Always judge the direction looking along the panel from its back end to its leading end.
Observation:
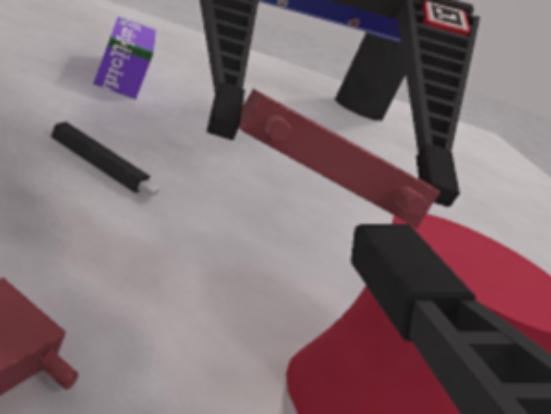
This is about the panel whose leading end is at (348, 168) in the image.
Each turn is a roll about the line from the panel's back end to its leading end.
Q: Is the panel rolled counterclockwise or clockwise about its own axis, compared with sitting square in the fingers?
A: counterclockwise
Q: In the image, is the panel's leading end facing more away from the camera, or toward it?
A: toward
